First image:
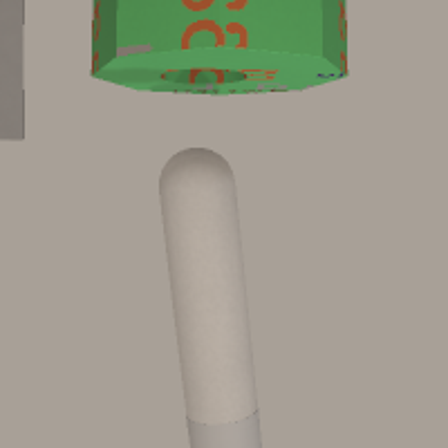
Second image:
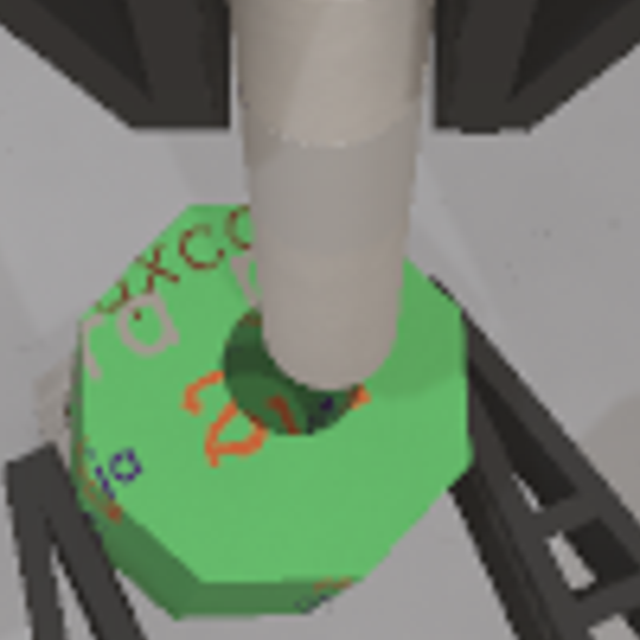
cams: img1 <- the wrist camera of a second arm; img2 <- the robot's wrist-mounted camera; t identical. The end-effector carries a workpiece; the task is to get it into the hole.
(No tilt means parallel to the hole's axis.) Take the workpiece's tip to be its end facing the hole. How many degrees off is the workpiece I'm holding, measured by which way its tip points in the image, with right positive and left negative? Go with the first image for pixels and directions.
-6.2°

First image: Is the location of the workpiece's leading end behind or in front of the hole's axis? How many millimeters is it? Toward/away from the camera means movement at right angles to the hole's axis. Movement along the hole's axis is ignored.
In front, 0.6 mm

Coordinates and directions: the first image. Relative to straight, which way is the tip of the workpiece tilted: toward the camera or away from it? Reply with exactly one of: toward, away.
toward

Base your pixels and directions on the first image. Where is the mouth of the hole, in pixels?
(203, 76)

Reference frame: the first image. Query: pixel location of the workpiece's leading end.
(193, 148)

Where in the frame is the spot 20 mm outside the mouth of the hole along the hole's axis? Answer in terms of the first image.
(203, 213)

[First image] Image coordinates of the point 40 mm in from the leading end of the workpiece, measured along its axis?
(221, 409)

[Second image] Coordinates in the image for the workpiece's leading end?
(329, 341)

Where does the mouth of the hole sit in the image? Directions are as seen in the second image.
(293, 365)

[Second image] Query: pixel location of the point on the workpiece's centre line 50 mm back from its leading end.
(330, 122)

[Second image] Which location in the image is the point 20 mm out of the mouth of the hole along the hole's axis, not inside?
(326, 317)

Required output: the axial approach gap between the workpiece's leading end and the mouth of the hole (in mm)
10.6 mm

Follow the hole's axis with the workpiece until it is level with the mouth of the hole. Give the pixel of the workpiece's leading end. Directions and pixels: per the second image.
(312, 365)

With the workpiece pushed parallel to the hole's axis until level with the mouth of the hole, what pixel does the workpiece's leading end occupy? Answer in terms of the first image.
(193, 76)
